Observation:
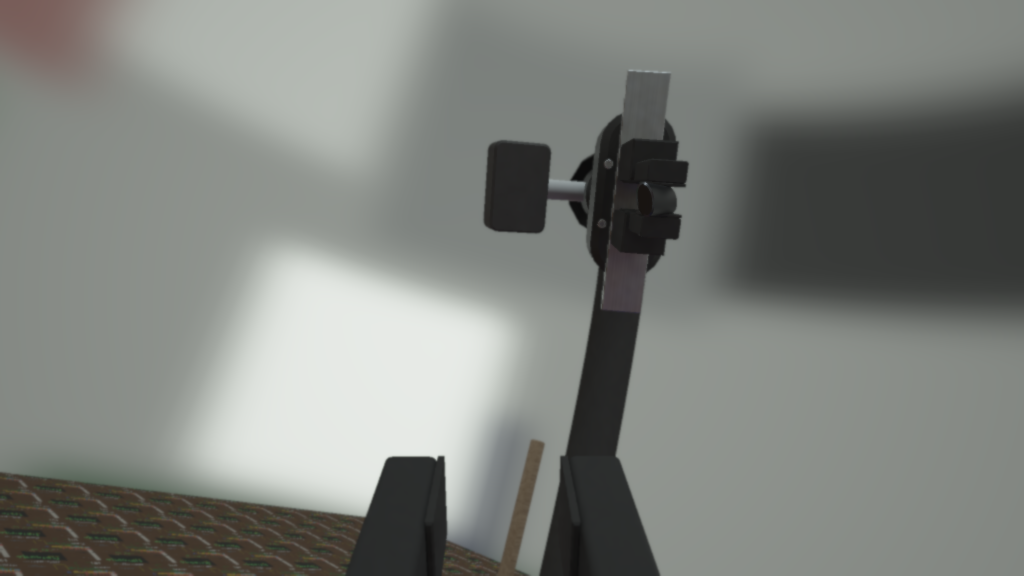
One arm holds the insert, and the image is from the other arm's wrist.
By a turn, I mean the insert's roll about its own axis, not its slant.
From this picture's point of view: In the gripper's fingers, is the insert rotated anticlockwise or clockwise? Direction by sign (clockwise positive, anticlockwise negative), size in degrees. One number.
-16.6
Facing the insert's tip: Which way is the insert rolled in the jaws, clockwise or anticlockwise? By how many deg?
anticlockwise, 16.6 degrees
